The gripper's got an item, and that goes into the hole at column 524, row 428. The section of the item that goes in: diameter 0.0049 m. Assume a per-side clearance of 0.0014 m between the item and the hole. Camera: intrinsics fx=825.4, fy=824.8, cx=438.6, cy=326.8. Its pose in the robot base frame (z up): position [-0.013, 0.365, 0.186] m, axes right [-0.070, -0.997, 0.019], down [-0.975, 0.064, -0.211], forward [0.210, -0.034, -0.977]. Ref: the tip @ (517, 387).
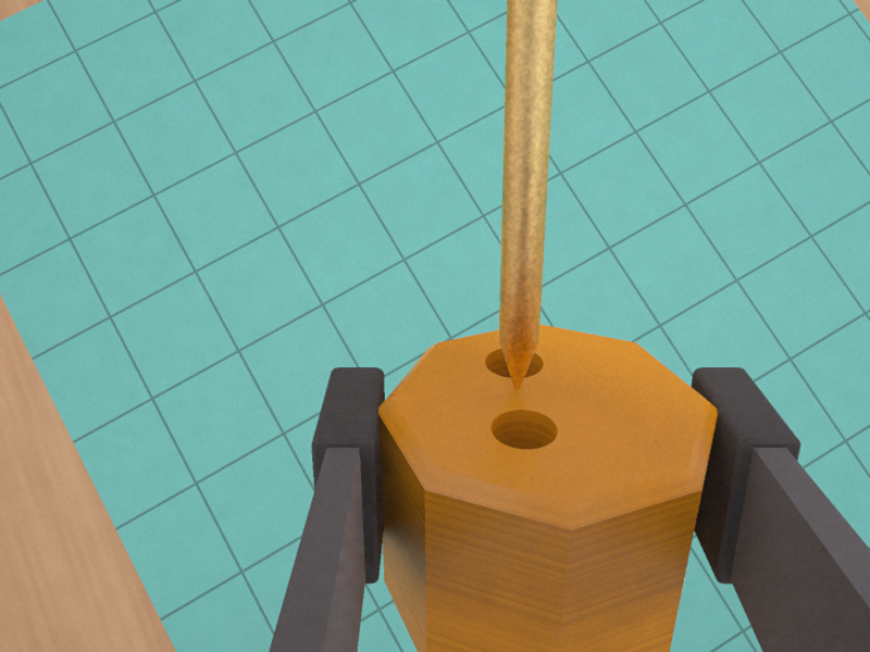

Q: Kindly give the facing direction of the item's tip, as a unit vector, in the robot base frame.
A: [-0.73, 0.02, -0.68]
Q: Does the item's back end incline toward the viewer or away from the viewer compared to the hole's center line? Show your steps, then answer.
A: Tip at (517, 387)
30 mm back along its center line: (525, 159)
If it were straight, that would be at (529, 156)
The difference has a component of 2.3 px toward the viewer
At about 2.84 px/mm, that's 2.3 / 2.84 = 0.8 mm
Its back end leans asin(0.8 / 30) = 2° that way, so its tip points away from the viewer
So: toward
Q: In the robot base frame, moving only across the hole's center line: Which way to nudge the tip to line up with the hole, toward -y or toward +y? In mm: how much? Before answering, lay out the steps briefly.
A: Move to the right ≈ 1.2 mm, along [-0.15, -0.98, 0.11]
Move away from the viewer ≈ -8.4 mm, along [0.65, -0.18, -0.74]
y: 1.2 × -0.98 + -8.4 × -0.18 = 0.3 mm
So: +y, 0.3 mm
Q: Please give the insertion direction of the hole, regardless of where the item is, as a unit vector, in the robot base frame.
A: [-0.75, 0.04, -0.66]
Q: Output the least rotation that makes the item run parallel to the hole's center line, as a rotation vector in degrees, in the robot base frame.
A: [1, 1, -1]
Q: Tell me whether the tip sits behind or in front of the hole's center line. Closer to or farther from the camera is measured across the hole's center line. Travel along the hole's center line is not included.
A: behind
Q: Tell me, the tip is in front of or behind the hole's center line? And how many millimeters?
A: behind, 8.4 mm
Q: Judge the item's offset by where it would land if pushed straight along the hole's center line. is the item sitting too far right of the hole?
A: no
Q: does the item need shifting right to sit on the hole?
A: yes
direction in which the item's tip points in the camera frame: [0.02, 0.86, 0.51]
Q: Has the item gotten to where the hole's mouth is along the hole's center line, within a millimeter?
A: yes
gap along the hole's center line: 0.2 mm
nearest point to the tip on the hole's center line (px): (524, 427)
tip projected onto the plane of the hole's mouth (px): (516, 389)
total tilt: 2°
